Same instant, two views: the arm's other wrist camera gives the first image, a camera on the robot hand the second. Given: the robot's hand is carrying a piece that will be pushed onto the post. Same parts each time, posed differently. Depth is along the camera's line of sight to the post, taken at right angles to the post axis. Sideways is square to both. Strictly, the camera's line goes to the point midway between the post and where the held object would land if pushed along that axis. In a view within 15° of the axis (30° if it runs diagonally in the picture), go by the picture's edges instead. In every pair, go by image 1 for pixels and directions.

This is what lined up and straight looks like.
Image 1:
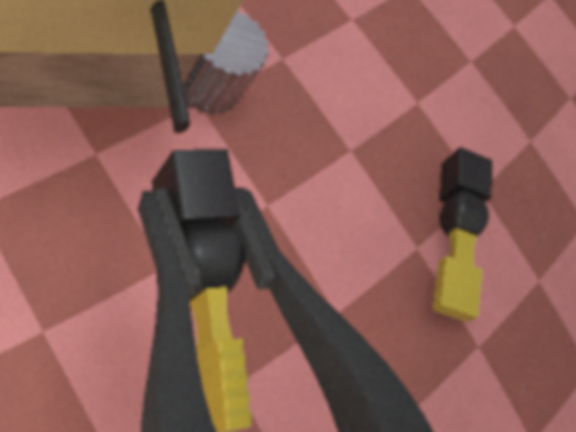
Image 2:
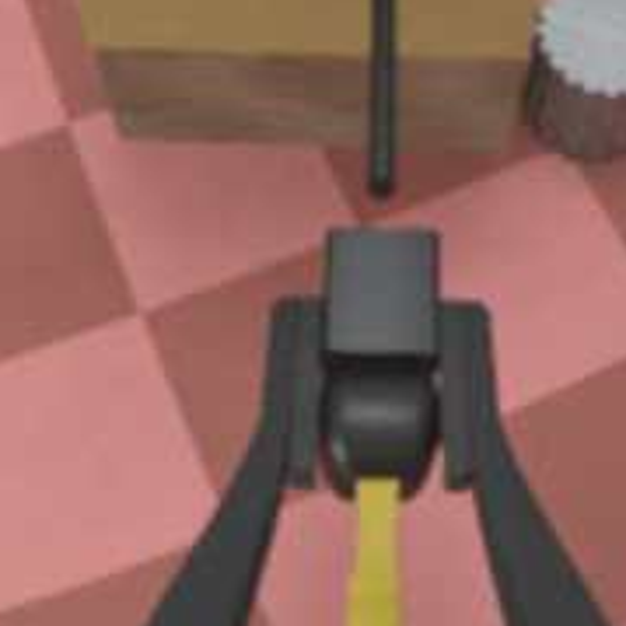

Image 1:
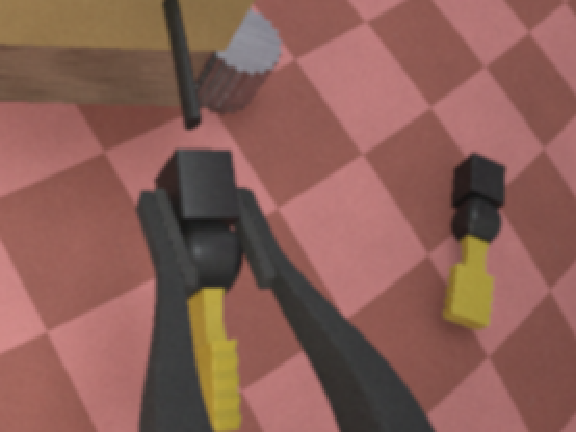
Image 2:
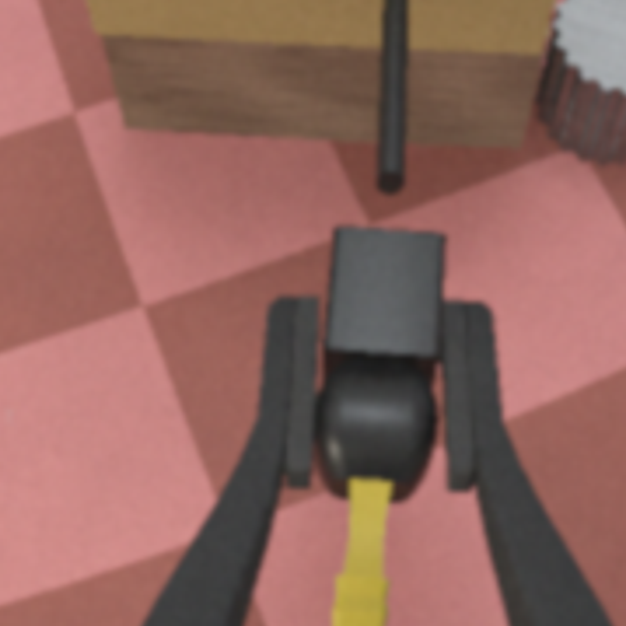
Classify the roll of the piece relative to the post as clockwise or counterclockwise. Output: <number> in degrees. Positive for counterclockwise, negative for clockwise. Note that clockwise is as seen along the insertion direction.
0.0
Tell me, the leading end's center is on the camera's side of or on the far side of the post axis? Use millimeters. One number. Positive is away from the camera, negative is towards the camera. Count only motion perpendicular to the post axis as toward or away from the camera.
3.7
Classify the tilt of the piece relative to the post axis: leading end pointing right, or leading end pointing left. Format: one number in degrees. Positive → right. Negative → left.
1.6
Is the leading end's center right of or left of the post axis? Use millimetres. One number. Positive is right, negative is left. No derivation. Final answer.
-1.5
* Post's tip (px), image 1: [193, 124]

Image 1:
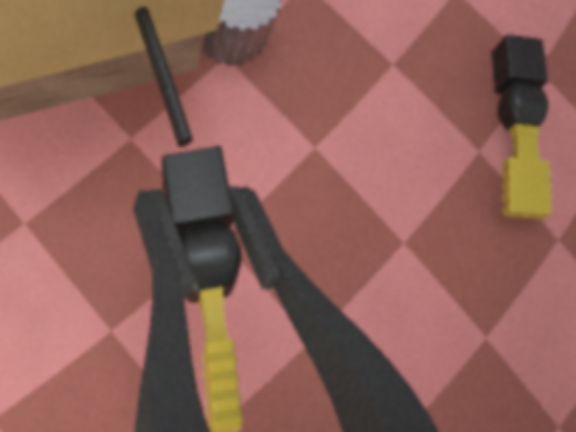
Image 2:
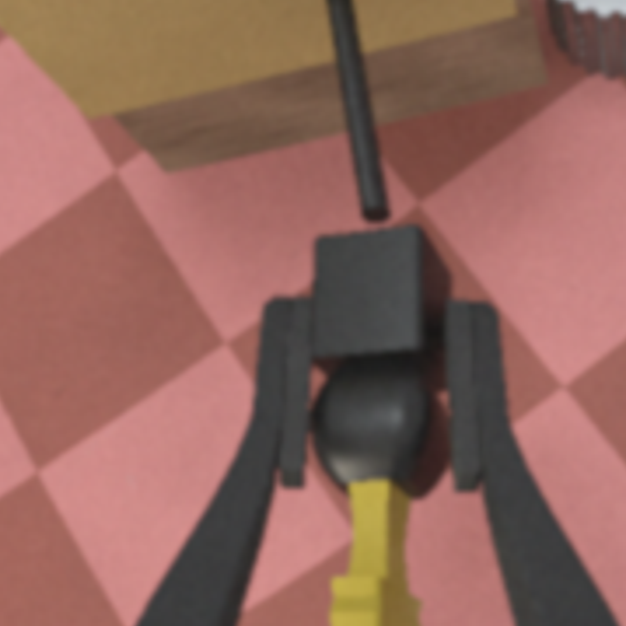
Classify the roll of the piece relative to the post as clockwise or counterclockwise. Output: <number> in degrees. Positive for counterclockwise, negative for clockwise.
4.8
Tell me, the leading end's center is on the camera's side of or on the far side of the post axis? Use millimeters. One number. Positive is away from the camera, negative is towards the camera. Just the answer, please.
1.5
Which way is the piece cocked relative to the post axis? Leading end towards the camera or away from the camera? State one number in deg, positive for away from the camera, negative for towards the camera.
8.5
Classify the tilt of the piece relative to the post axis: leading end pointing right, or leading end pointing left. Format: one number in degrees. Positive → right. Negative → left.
6.8
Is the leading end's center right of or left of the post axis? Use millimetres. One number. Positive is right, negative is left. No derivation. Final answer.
-0.3
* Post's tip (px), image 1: [185, 142]

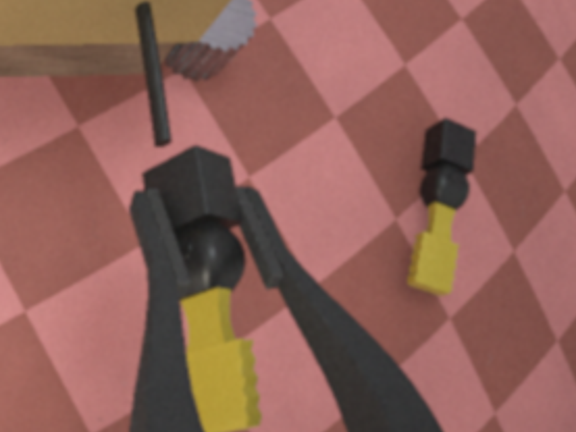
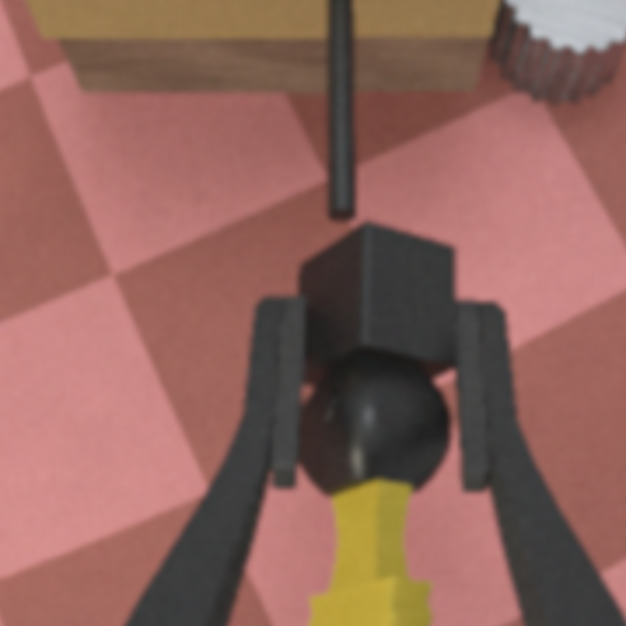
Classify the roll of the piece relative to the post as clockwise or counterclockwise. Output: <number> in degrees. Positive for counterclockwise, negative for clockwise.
-31.3
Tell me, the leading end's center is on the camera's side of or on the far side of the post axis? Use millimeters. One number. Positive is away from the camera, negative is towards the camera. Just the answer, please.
-0.1
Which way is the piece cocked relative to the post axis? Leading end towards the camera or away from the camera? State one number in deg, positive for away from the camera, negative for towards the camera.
10.1
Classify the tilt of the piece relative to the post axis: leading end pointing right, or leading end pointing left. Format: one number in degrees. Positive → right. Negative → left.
-1.8
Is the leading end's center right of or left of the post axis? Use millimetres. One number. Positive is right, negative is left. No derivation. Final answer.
4.0
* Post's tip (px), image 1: [163, 143]

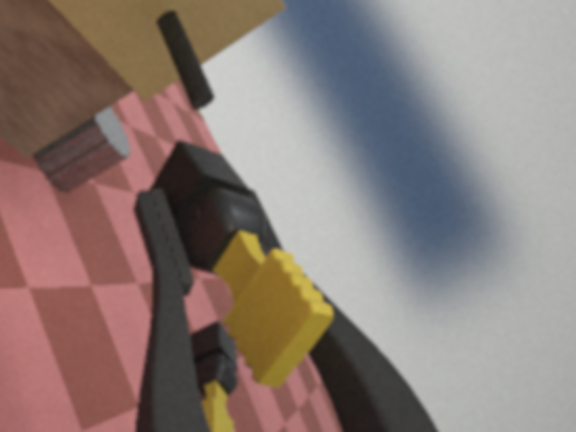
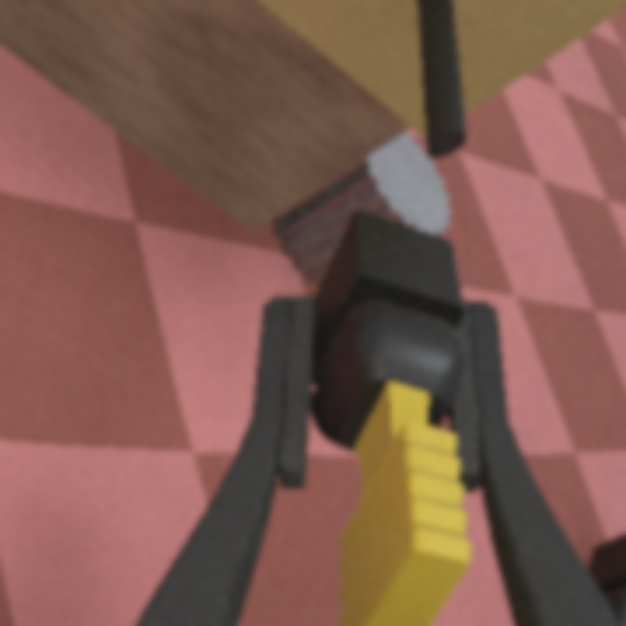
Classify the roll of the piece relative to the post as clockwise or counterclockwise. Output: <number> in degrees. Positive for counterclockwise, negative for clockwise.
25.4
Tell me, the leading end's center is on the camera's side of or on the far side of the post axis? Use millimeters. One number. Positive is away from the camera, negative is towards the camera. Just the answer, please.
0.3
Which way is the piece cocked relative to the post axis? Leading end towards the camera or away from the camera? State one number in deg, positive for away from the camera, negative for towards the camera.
15.0
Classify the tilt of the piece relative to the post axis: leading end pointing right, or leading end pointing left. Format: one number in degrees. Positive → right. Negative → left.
-9.6
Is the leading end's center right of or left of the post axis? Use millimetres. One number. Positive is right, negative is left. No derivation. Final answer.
-9.4
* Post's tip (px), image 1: [203, 102]

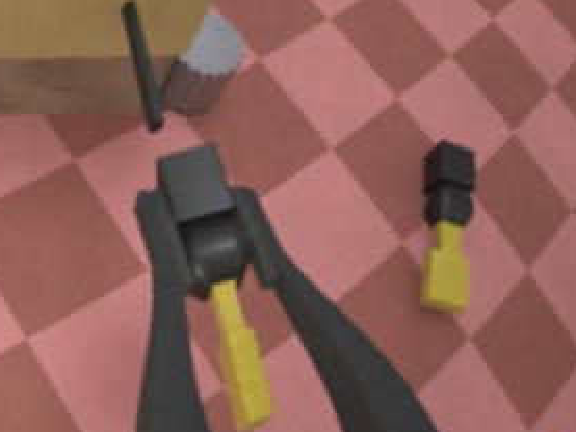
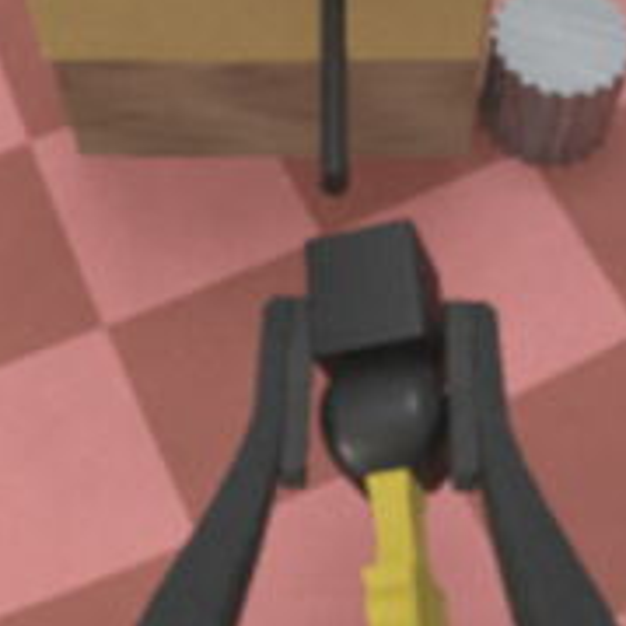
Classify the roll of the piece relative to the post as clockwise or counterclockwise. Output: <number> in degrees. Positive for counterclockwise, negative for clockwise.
16.9
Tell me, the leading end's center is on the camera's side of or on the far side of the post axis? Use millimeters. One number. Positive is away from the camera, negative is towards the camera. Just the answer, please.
1.9
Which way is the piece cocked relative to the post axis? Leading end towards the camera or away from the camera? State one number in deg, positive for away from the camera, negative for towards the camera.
1.4
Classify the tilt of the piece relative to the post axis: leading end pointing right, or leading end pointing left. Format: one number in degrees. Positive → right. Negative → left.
-4.9
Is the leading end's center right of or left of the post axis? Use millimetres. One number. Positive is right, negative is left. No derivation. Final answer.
3.8
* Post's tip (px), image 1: [156, 126]
